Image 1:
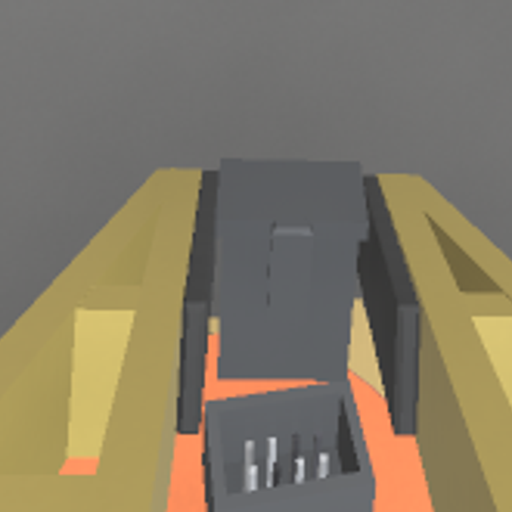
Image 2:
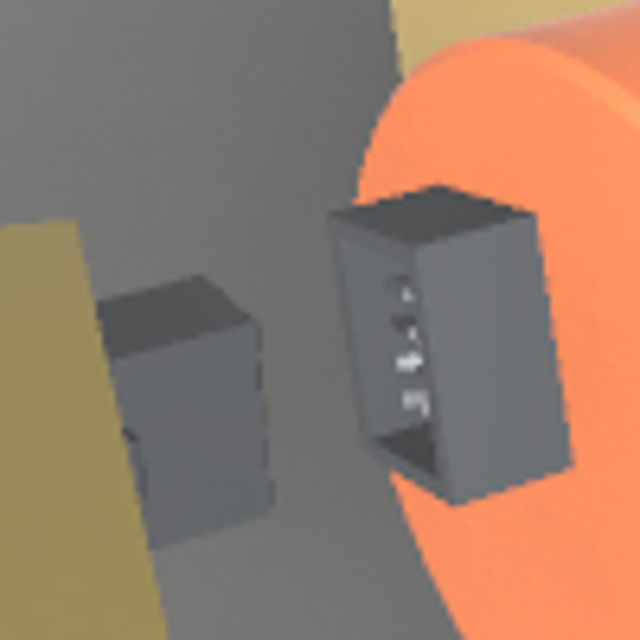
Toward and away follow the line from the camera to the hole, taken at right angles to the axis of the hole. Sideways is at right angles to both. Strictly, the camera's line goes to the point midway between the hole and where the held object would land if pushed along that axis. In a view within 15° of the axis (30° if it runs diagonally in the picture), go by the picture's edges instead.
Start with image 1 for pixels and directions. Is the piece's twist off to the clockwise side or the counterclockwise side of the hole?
clockwise
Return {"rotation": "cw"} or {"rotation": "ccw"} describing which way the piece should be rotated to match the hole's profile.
{"rotation": "ccw"}
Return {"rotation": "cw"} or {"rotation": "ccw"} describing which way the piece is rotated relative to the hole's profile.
{"rotation": "cw"}
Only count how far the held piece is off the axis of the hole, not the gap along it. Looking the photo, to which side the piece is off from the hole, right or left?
Left
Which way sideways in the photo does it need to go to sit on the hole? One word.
right
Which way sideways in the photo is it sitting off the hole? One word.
left
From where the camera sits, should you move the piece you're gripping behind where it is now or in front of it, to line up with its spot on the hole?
In front
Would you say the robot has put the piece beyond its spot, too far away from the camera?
Yes
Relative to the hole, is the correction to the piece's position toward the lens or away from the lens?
Toward the lens
